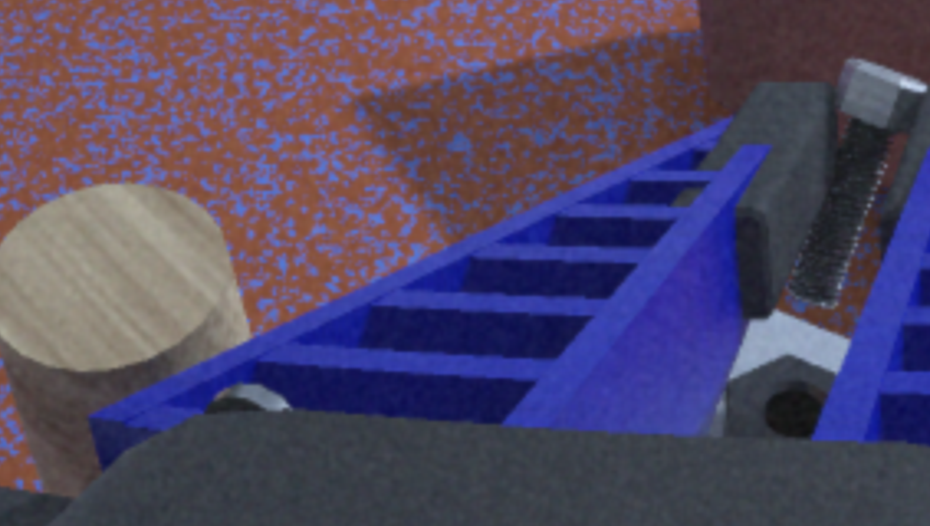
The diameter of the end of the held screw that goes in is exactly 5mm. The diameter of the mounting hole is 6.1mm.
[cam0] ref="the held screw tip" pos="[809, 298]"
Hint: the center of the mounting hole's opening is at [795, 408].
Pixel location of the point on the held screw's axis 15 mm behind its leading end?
[864, 147]
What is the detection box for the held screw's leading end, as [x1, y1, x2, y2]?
[785, 288, 834, 308]
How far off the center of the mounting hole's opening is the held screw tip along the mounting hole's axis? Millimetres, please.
11.5 mm
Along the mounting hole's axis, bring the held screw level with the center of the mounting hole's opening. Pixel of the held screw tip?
[798, 379]
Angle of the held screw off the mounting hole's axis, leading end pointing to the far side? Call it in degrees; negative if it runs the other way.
-32.5
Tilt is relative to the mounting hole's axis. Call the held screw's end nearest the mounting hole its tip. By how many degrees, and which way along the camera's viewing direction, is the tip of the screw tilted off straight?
32.5° toward the camera
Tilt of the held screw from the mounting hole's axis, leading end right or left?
Left
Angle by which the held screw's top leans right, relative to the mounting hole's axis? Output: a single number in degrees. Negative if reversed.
11.6
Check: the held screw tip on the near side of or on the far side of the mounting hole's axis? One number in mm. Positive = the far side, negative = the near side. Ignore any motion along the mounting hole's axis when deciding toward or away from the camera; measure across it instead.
3.8
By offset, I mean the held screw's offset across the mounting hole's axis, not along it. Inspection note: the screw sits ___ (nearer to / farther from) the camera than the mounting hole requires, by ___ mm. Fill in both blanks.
Farther from, 3.8 mm
